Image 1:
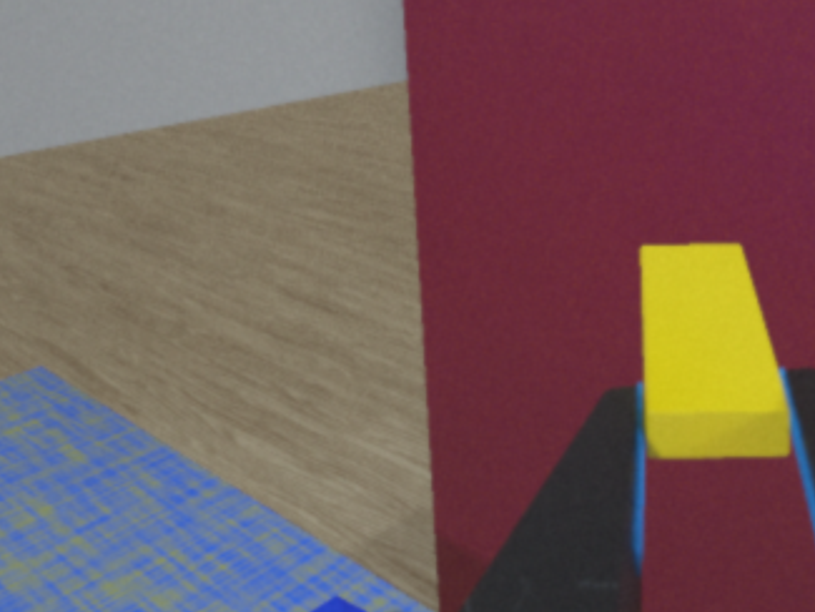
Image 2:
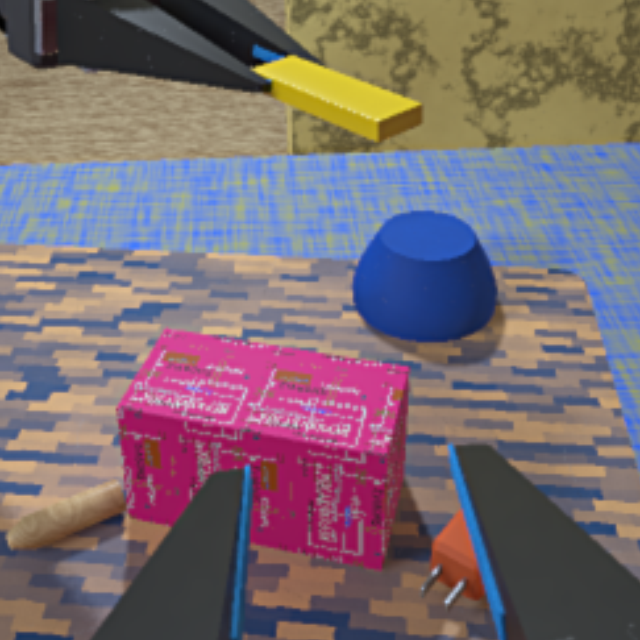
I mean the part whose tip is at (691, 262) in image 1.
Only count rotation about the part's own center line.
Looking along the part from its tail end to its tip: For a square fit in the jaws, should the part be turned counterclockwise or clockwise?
counterclockwise
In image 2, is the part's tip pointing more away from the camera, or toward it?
toward
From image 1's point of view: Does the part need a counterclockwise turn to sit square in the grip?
yes
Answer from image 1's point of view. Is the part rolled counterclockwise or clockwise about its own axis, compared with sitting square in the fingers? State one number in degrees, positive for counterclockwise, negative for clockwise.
-6
